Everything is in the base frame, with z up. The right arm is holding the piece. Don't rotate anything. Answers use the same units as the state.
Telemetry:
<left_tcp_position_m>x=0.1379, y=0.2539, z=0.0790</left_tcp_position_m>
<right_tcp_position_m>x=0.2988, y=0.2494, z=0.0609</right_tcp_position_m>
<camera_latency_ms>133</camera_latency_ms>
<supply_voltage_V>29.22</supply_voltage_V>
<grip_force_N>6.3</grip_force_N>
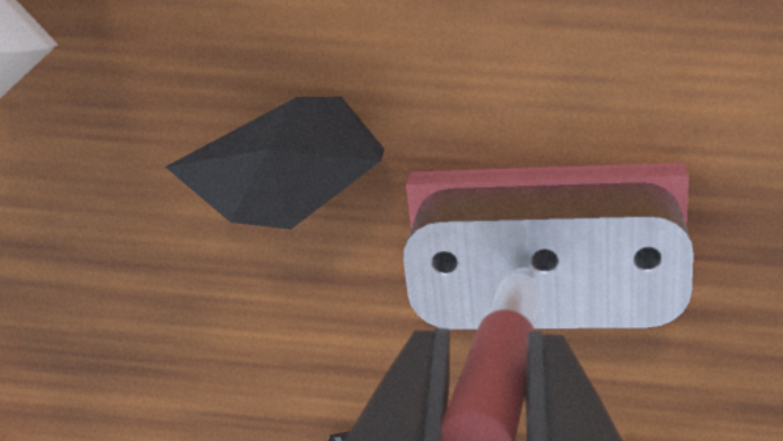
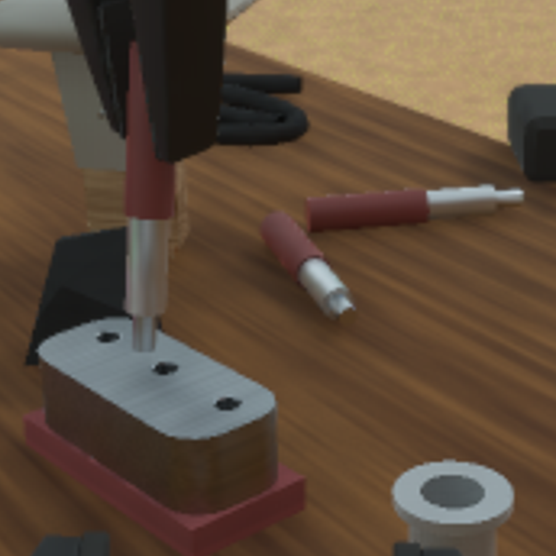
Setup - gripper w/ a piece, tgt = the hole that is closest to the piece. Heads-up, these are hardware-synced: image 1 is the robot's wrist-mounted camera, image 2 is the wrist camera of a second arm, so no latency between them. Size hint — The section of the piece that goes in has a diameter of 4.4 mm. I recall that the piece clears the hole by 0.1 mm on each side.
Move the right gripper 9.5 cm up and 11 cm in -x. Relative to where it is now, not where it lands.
x=-0.1100, y=0.0000, z=0.0950
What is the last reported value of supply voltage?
29.22 V
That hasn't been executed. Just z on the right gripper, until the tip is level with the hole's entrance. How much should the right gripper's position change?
x=0.0000, y=0.0000, z=-0.0031
